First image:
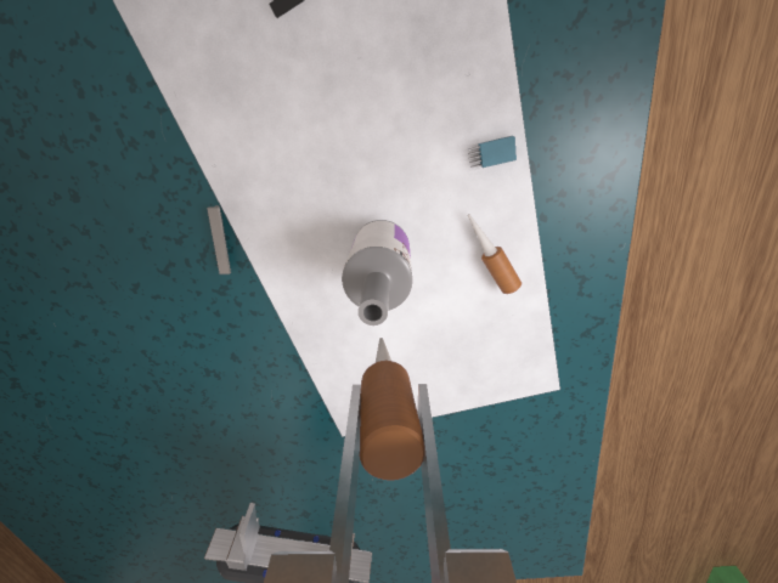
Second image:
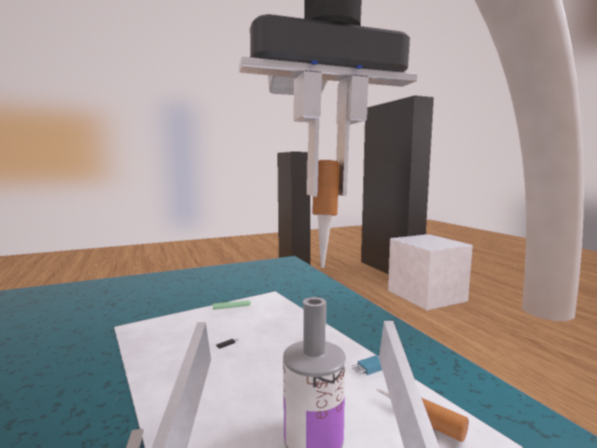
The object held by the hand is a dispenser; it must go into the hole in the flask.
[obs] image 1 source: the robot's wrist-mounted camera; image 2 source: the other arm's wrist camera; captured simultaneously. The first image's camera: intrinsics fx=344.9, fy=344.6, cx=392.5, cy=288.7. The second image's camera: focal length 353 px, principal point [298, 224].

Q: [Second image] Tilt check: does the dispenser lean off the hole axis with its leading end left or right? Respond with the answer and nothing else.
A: left
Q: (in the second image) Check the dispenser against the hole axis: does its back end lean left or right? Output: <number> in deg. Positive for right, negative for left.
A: +2
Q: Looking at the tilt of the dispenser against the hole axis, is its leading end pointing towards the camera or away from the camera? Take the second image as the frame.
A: towards
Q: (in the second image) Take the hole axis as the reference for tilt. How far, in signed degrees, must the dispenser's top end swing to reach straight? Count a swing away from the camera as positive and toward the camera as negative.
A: -11°
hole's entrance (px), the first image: [372, 312]
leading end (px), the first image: [381, 339]
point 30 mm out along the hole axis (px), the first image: [369, 341]
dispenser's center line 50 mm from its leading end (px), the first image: [386, 392]
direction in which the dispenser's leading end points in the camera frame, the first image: [-0.07, -0.28, 0.96]
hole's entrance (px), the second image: [314, 301]
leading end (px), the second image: [322, 267]
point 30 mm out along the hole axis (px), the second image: [314, 265]
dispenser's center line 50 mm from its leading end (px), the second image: [325, 204]
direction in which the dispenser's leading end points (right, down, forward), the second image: [-0.04, 1.00, -0.01]
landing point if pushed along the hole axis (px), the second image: [322, 301]
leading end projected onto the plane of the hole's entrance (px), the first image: [383, 313]
